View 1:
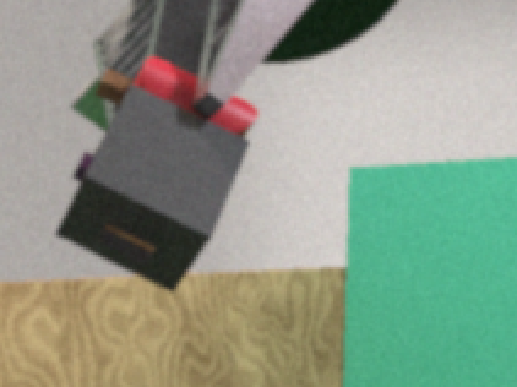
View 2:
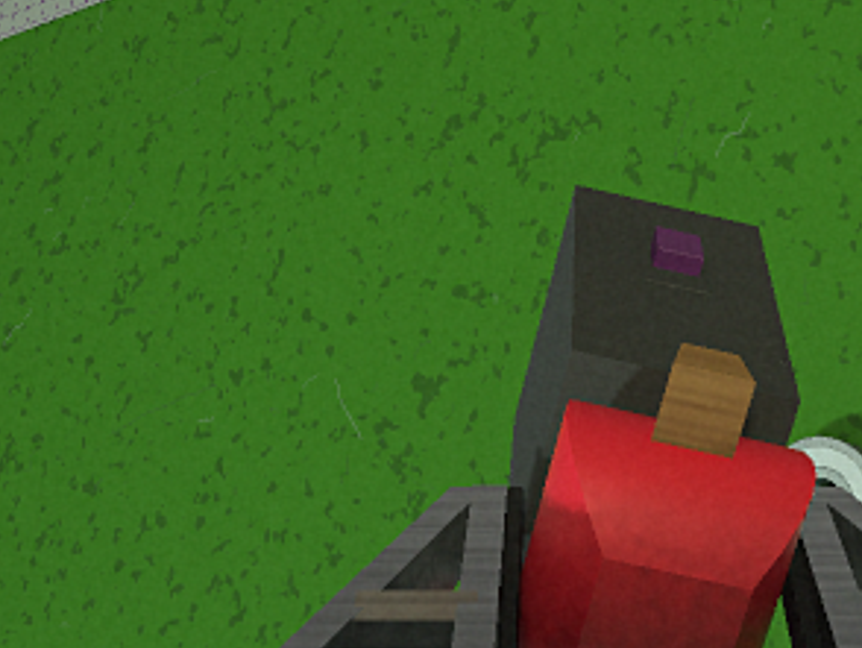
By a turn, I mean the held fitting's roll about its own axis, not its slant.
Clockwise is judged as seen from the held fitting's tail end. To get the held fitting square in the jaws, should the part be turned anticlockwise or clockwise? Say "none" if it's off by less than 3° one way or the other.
Anticlockwise

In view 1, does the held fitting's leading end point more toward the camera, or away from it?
Toward

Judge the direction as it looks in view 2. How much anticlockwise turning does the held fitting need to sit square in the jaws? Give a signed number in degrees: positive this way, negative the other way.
13

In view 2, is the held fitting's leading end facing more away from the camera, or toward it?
Away
